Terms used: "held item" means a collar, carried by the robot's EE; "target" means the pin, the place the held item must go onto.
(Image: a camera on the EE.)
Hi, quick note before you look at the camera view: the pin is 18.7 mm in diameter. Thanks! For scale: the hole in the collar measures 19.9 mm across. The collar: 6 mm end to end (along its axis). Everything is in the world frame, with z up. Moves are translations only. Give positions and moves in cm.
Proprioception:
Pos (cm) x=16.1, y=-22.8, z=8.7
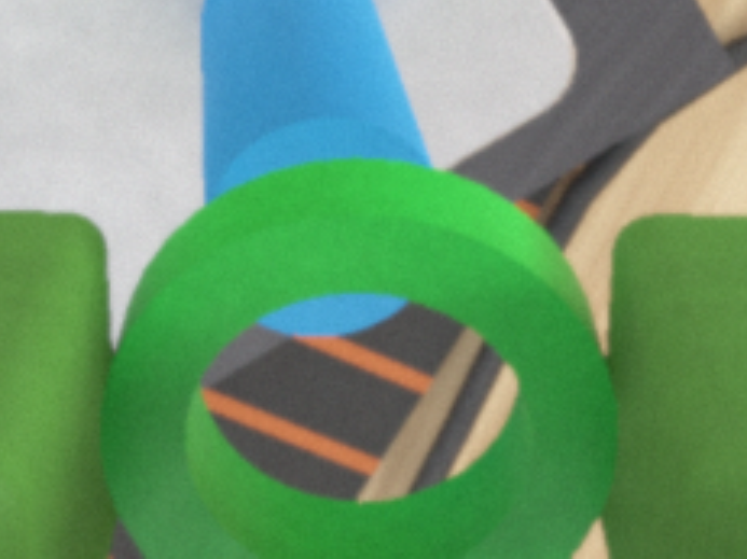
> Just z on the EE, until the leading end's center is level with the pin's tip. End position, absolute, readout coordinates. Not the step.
x=16.1, y=-22.8, z=6.8
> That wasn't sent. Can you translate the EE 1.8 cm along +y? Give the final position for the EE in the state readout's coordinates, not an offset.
x=16.1, y=-21.0, z=8.7
